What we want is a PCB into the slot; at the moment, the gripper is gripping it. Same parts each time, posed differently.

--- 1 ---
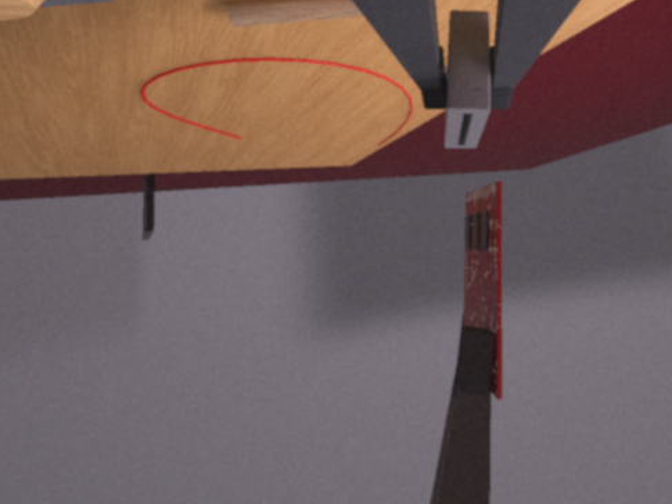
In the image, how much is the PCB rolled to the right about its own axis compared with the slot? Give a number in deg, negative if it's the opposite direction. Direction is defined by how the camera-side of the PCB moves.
10

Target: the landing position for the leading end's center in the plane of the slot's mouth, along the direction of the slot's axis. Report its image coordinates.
(481, 132)

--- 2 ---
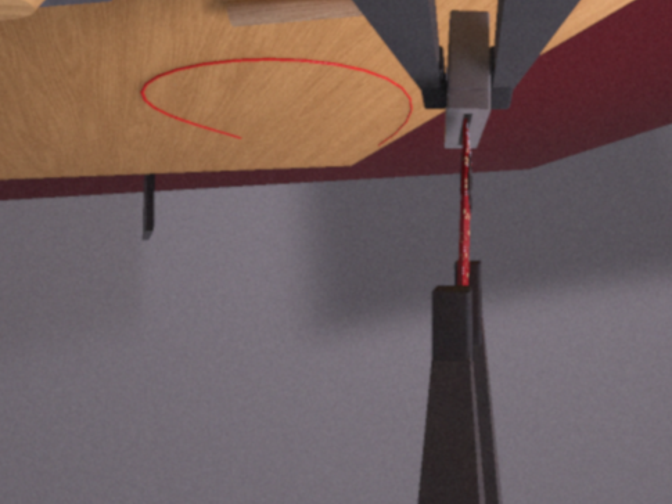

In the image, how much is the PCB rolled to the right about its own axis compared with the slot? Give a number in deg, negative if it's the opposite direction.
-6

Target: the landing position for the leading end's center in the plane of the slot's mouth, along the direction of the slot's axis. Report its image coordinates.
(467, 130)
